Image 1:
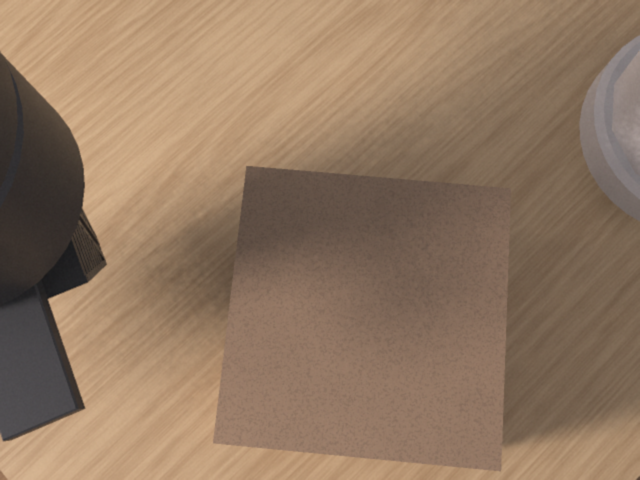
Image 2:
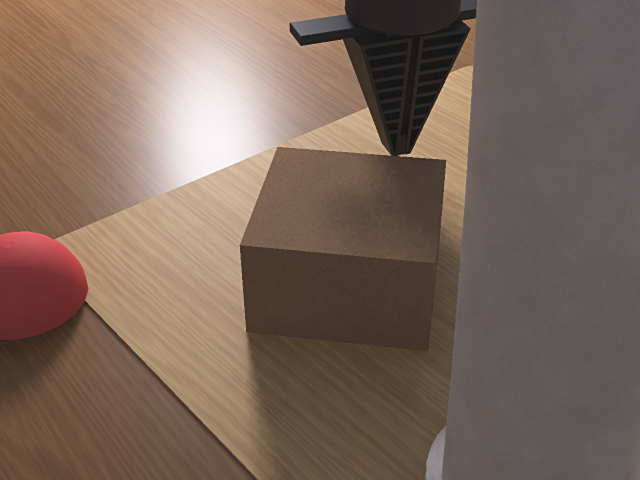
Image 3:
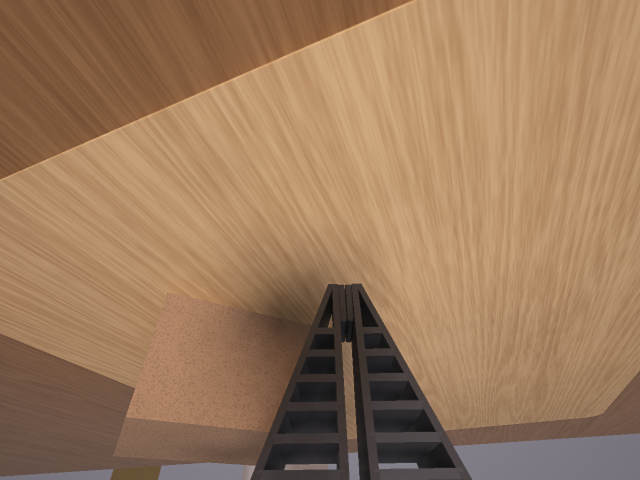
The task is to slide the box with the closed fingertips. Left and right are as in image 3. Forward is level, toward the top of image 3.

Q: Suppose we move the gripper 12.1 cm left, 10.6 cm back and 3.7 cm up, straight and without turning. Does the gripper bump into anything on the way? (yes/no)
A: yes
